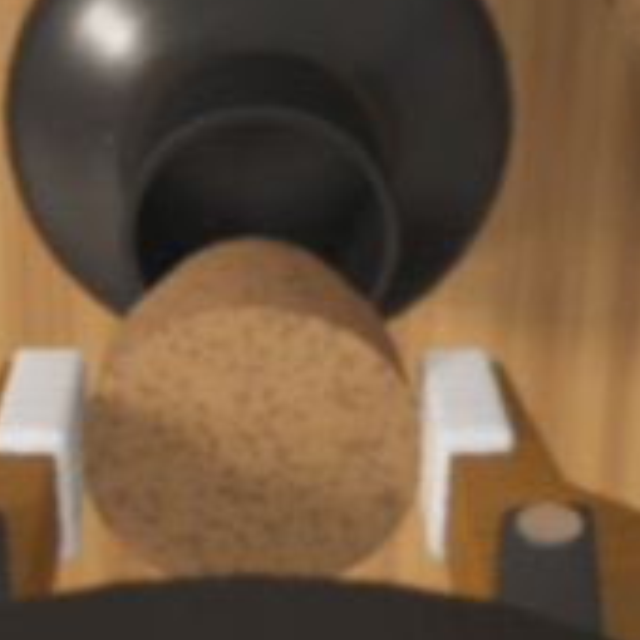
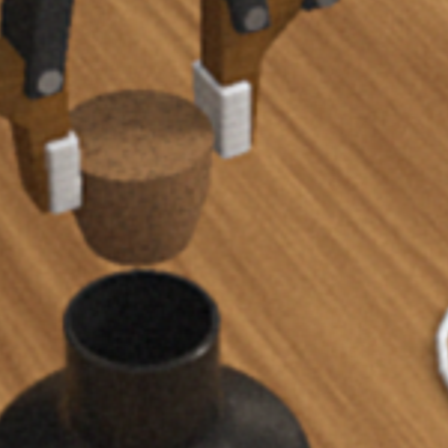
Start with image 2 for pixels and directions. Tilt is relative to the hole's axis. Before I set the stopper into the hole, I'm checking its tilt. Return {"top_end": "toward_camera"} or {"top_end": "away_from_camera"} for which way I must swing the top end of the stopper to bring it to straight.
{"top_end": "toward_camera"}
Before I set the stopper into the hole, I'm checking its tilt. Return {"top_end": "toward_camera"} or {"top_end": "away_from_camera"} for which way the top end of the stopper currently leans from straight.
{"top_end": "away_from_camera"}
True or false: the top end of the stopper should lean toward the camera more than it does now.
True
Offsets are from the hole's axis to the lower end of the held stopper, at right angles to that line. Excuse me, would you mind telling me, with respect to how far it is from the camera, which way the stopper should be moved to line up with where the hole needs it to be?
Nearer the camera
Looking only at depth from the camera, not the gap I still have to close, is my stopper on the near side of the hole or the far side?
It's on the far side.
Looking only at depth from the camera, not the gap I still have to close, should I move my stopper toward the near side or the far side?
Toward the near side.
